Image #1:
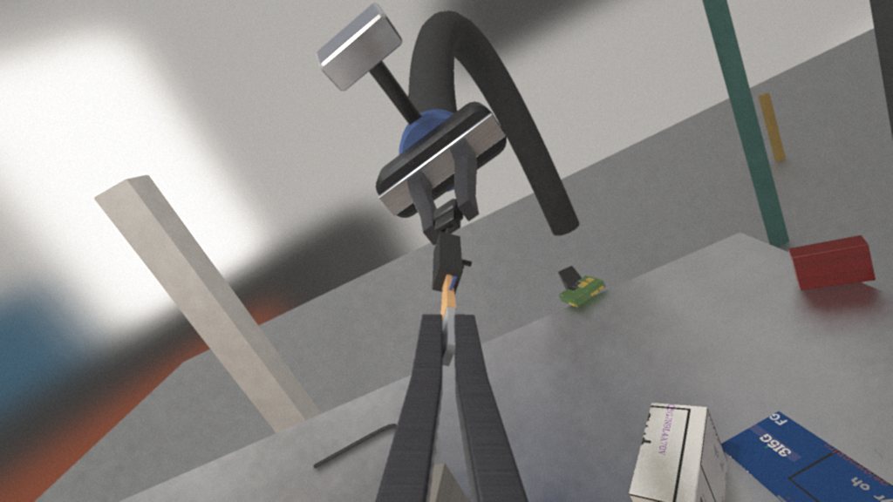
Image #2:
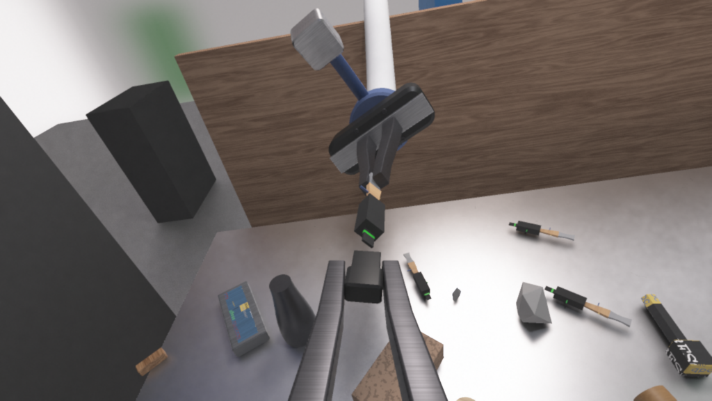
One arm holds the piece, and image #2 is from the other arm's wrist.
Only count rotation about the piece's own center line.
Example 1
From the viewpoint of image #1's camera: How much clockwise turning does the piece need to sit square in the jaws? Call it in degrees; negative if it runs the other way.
-14.4
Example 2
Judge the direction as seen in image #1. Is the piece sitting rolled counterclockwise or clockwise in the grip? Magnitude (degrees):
Clockwise, 14.4 degrees
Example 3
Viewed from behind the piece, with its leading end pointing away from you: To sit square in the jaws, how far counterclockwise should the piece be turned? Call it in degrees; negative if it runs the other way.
14.4
